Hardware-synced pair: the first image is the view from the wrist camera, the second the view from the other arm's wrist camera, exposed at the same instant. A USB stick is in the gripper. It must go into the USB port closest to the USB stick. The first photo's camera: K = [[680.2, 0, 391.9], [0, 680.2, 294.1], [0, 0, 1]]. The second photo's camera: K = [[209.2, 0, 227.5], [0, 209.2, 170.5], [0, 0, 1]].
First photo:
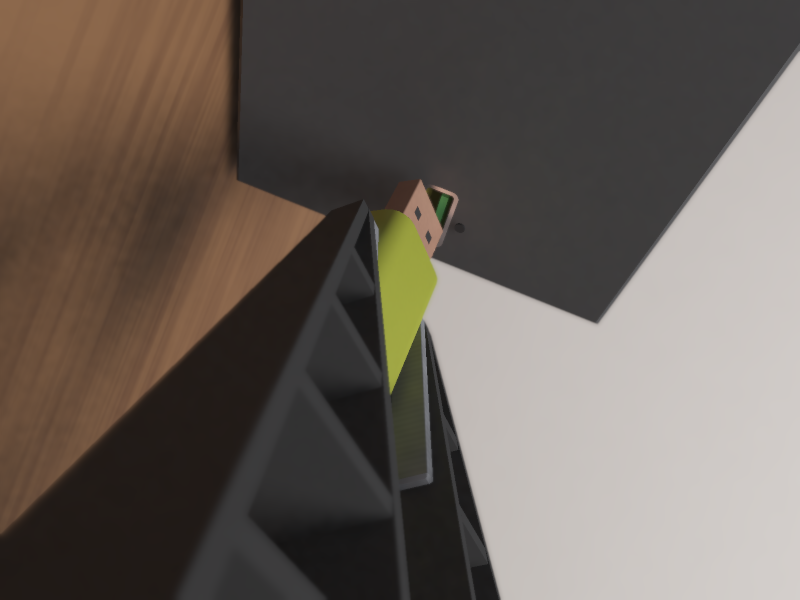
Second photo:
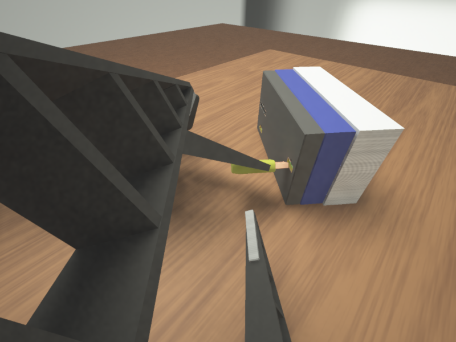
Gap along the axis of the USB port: 1.8 mm
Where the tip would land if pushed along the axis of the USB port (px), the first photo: (424, 200)
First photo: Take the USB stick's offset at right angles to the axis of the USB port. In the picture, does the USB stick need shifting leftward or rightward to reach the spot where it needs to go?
It needs shifting rightward.
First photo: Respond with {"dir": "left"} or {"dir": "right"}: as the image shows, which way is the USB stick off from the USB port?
{"dir": "left"}
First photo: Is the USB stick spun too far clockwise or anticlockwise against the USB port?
anticlockwise
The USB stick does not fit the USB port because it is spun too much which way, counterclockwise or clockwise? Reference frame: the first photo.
counterclockwise
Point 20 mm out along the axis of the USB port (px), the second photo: (266, 166)
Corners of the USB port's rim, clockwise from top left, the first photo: (427, 186), (455, 197), (437, 244), (412, 234)
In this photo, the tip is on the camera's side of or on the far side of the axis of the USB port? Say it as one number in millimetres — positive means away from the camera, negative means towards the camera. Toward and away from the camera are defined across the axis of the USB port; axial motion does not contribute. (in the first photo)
-2.7
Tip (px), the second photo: (286, 164)
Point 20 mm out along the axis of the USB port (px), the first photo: (398, 291)
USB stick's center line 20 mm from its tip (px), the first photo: (384, 282)
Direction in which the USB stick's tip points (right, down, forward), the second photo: [1.00, -0.06, 0.07]
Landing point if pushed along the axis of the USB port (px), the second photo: (288, 164)
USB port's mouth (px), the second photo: (289, 164)
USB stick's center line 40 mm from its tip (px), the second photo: (240, 167)
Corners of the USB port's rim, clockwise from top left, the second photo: (288, 157), (292, 167), (291, 172), (287, 162)
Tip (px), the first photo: (421, 206)
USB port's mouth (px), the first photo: (432, 216)
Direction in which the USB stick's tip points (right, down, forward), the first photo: [0.33, -0.70, 0.64]
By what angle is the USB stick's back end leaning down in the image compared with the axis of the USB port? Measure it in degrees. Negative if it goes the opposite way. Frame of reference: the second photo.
0
